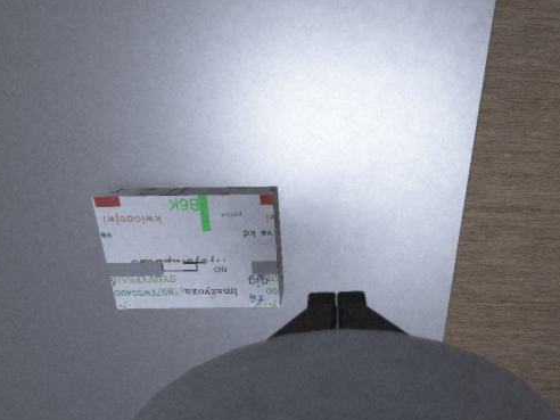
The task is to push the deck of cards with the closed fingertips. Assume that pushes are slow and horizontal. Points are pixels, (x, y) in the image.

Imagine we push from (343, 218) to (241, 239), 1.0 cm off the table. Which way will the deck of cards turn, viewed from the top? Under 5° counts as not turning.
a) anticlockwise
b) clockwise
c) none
c
